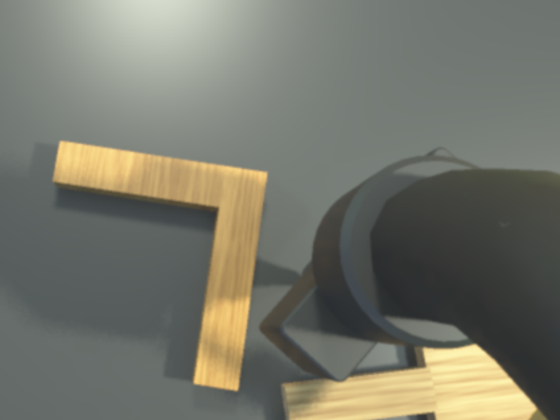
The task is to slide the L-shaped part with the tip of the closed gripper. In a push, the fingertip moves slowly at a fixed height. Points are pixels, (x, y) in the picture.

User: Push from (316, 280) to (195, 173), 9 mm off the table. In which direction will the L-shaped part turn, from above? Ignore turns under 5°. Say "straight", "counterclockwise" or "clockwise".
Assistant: counterclockwise
